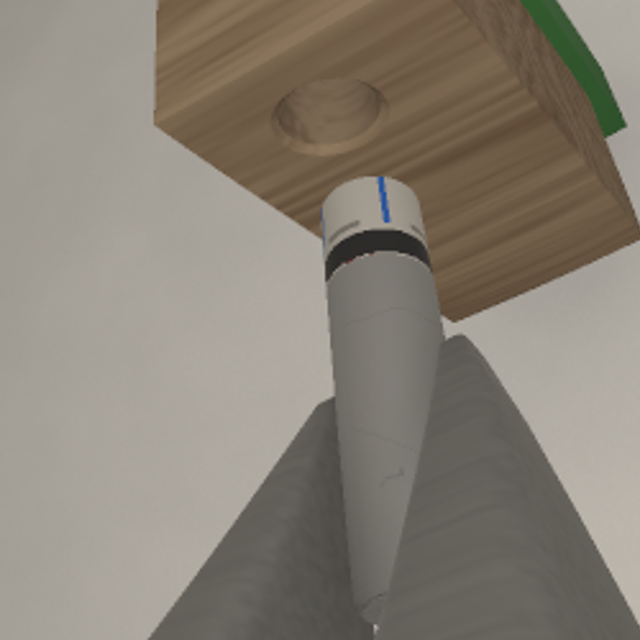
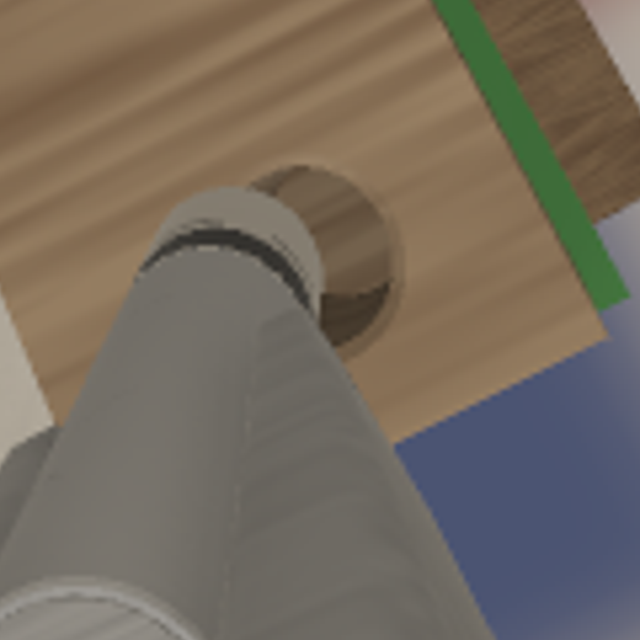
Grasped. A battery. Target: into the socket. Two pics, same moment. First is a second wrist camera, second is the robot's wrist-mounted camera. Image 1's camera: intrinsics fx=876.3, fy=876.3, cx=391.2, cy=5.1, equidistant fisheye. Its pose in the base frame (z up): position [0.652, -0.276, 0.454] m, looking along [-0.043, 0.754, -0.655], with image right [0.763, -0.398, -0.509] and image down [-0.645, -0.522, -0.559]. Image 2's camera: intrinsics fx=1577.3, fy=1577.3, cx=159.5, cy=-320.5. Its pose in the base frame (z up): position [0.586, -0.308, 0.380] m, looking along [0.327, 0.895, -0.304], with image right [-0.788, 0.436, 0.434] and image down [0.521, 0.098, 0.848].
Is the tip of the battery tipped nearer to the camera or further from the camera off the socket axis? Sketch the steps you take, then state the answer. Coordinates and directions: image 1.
If it were straight, the battery would be seen about 57° from end-on
It's seen about 45° from end-on
Its rear end leans 57 - 45 = 12° nearer to the camera, so its tip points further from the camera
=> Further
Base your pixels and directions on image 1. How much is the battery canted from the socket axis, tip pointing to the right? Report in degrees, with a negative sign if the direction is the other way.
2
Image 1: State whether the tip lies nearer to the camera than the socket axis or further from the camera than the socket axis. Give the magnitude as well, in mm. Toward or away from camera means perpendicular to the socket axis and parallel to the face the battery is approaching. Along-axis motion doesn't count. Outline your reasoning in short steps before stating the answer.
Tip at [370, 210], socket at [330, 119]
Gap along the axis ≈ 12.9 mm
Pushed straight in, it lands at [352, 117]
Its miss has a component of 2.6 px further from the camera
Scale that way ≈ 5.44 px/mm
Offset = 2.6 / 5.44 = 0.5 mm
=> Further, 0.5 mm
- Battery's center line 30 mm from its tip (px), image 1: [403, 455]
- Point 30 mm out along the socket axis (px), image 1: [370, 358]
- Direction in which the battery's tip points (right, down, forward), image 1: [-0.11, -0.51, 0.85]
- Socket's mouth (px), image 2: [302, 259]
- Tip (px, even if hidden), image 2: [235, 272]
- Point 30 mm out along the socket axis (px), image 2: [234, 326]
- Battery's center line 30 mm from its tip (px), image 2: [156, 527]
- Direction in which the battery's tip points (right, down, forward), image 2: [0.16, 0.02, 0.99]
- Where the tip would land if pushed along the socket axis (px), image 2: [264, 250]
